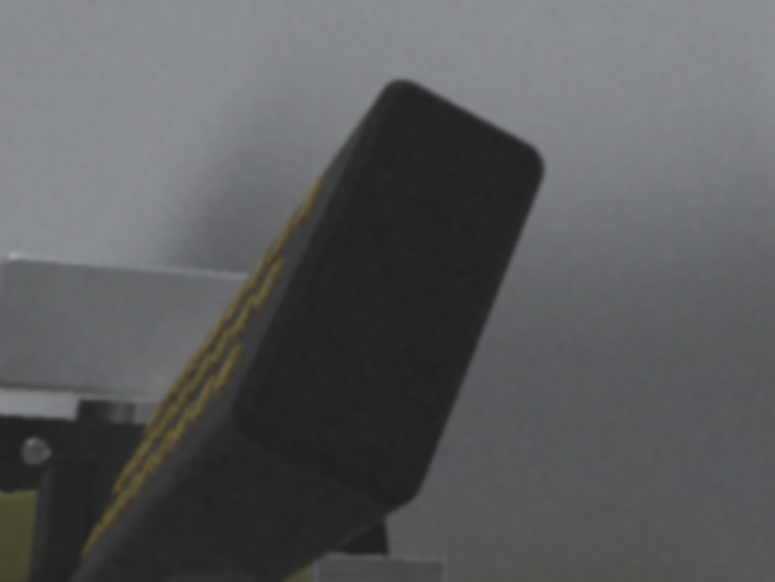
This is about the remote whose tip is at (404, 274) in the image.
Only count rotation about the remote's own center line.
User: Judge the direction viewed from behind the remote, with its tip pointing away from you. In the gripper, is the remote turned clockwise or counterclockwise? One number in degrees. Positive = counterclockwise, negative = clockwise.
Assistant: 22

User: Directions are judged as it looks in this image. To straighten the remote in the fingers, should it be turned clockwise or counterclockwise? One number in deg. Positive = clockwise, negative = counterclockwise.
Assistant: -22

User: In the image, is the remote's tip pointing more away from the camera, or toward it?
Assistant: toward

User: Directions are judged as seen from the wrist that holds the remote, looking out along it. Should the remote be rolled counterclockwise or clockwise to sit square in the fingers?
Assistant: clockwise

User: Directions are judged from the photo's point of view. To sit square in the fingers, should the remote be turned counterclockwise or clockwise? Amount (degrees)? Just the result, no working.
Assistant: counterclockwise, 22°
